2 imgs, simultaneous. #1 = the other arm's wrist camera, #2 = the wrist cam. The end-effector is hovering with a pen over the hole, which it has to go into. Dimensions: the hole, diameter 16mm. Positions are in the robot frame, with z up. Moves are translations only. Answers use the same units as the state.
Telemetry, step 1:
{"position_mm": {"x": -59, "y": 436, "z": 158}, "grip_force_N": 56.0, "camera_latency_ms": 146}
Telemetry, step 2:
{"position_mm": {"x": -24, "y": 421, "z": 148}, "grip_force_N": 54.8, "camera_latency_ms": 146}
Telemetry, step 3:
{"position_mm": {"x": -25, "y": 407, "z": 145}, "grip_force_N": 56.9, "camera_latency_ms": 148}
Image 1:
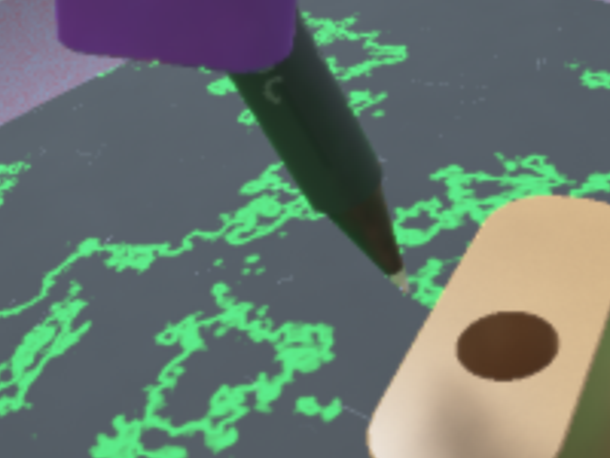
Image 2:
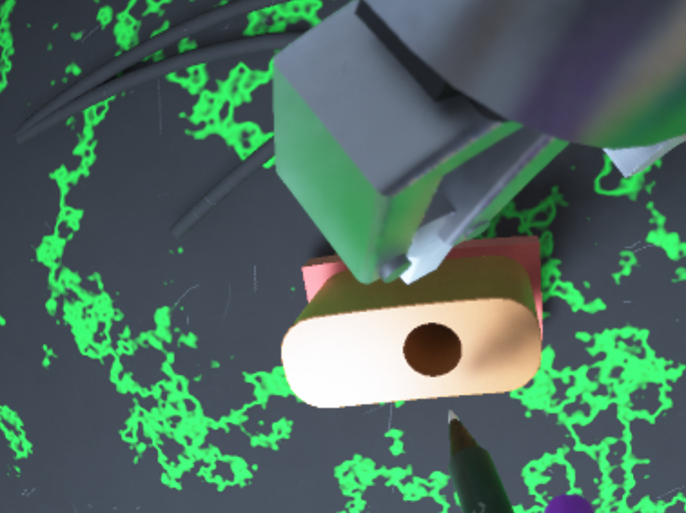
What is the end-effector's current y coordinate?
407
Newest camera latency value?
148 ms
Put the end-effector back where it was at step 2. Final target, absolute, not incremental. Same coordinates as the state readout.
{"x": -24, "y": 421, "z": 148}
